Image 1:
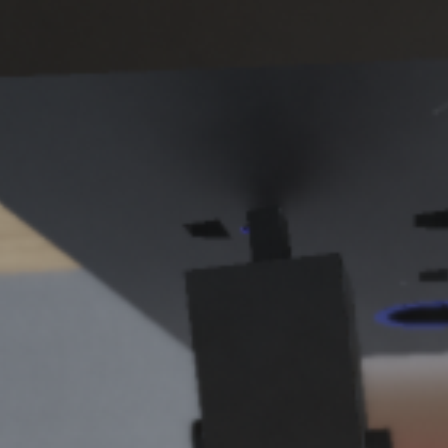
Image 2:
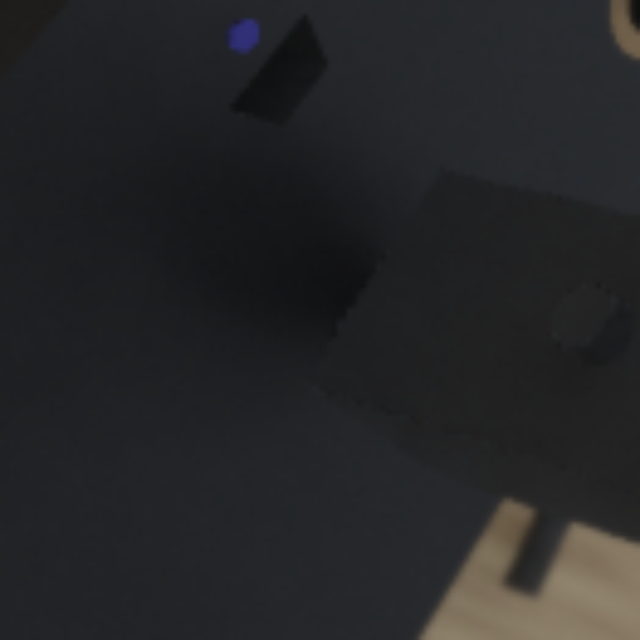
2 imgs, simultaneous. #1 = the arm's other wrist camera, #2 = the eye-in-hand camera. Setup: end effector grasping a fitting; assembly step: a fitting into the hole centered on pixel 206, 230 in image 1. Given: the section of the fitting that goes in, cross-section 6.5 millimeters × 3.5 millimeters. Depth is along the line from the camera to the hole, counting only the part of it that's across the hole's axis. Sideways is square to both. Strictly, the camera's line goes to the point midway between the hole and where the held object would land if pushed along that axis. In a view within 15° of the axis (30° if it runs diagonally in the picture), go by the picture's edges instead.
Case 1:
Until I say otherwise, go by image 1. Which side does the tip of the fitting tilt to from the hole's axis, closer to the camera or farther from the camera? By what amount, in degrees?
2 degrees closer
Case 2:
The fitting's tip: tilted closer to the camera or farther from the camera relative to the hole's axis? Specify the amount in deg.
2 degrees closer
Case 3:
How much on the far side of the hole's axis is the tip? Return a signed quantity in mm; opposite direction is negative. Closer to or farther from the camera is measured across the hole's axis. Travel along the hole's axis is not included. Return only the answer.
-8.6
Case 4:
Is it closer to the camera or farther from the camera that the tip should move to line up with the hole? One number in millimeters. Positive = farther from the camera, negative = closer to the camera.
8.6
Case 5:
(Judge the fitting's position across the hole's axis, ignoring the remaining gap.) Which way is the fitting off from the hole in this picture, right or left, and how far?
Right, 6.3 mm
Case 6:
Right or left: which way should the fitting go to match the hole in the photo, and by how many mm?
Left, 6.3 mm
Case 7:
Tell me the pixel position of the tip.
(266, 213)
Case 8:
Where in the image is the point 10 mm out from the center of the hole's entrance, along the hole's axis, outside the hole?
(209, 318)
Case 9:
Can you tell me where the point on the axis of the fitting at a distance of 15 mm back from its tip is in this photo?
(282, 356)
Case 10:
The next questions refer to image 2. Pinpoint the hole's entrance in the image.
(480, 260)
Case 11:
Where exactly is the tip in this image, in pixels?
(371, 305)
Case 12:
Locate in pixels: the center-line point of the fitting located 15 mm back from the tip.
(535, 352)
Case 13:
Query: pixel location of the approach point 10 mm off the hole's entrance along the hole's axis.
(583, 297)
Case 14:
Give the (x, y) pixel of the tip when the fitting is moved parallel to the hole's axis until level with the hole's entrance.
(363, 301)
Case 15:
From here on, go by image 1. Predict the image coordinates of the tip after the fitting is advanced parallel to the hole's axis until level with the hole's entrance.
(266, 206)
